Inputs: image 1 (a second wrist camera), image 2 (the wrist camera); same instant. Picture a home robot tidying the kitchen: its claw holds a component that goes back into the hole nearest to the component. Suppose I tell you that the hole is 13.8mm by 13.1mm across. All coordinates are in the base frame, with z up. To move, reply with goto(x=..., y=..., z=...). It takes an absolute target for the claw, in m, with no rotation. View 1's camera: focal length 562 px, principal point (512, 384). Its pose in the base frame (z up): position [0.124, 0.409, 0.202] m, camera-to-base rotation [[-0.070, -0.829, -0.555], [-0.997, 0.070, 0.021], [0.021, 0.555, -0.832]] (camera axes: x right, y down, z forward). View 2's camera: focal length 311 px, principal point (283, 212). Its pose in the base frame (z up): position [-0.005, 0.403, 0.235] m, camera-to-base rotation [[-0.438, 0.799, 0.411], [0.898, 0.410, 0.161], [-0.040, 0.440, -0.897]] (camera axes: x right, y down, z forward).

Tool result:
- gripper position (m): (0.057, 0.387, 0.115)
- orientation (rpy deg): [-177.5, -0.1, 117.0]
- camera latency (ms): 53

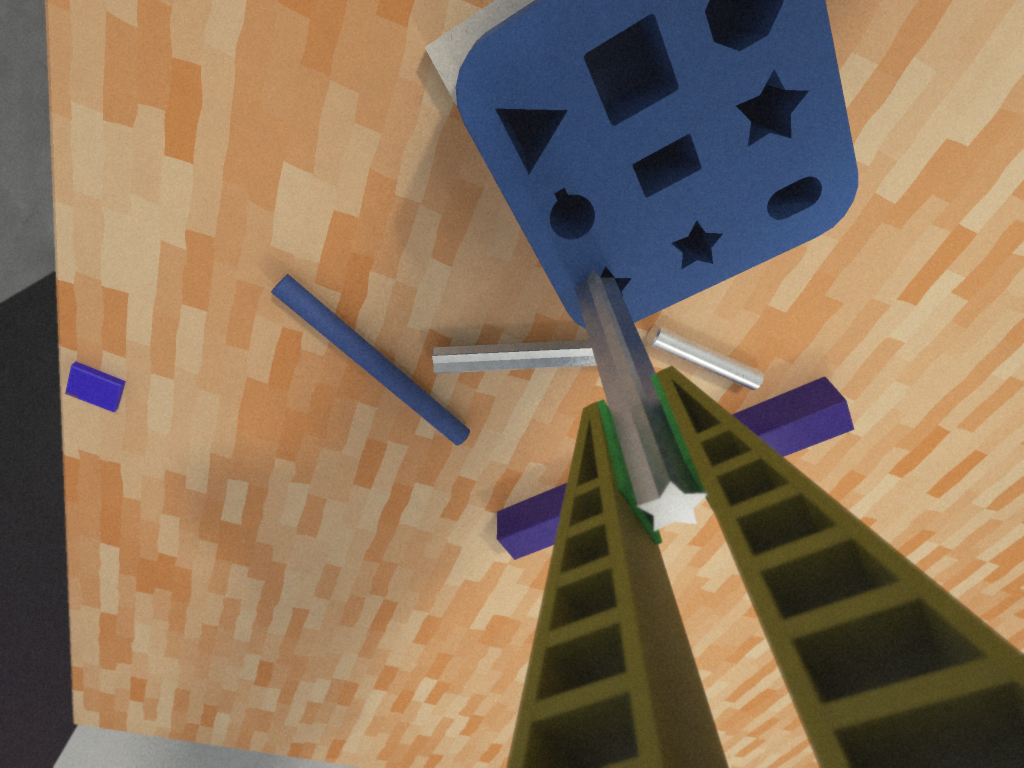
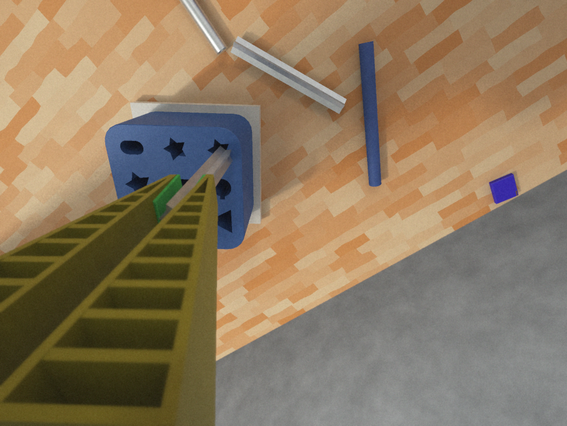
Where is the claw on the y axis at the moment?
0.387
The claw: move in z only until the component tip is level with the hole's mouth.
goto(x=0.057, y=0.387, z=0.115)
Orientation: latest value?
[-177.5, -0.1, 117.0]
